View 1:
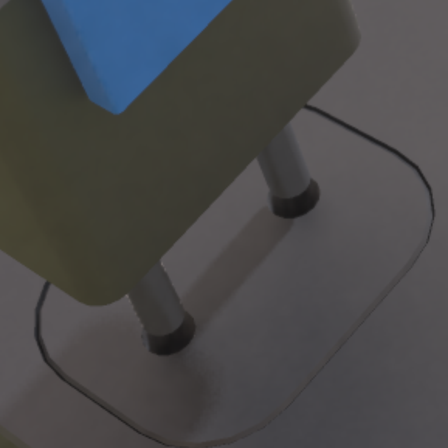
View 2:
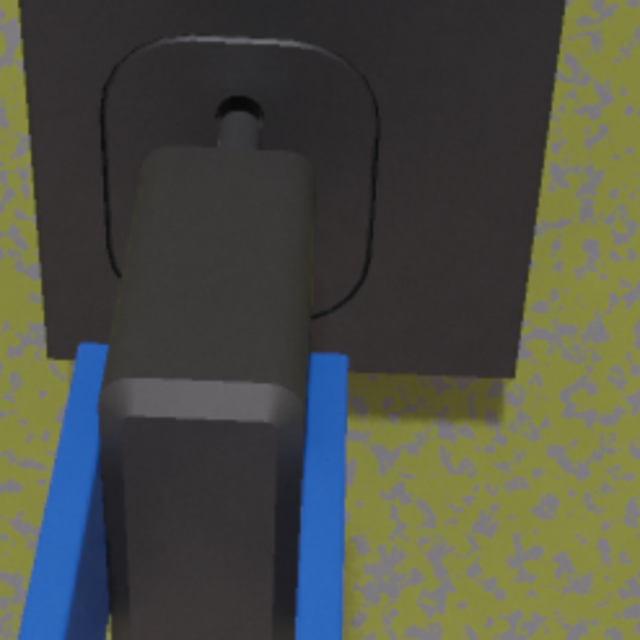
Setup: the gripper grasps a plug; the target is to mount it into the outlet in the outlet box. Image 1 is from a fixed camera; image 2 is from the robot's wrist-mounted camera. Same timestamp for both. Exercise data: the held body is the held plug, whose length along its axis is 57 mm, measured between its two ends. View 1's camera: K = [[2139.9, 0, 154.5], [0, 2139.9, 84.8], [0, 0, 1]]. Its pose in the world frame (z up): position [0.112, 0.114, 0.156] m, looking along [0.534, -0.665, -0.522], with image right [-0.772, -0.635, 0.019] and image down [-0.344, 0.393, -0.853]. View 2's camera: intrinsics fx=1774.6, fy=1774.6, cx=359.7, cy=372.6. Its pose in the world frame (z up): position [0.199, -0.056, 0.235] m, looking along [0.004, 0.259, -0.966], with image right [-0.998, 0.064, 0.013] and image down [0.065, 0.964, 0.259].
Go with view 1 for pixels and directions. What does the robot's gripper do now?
It's lined up and straight, so slide it straight in.
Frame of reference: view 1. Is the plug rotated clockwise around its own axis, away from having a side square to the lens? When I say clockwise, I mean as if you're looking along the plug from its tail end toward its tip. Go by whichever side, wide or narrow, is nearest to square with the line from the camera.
No
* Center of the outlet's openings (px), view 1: (231, 262)
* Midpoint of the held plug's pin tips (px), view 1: (228, 250)
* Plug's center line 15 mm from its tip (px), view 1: (187, 157)
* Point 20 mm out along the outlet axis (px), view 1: (176, 138)
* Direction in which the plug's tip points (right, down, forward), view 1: [0.28, 0.63, 0.72]
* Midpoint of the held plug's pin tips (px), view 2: (239, 197)
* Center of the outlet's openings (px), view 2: (239, 188)
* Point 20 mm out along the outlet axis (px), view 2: (228, 292)
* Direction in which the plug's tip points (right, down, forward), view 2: [0.01, -0.64, 0.77]
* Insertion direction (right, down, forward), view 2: [0.01, -0.64, 0.77]
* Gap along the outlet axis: 2.1 mm
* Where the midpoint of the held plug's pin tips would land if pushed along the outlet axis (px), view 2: (240, 187)
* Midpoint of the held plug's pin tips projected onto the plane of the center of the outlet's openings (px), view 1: (233, 262)
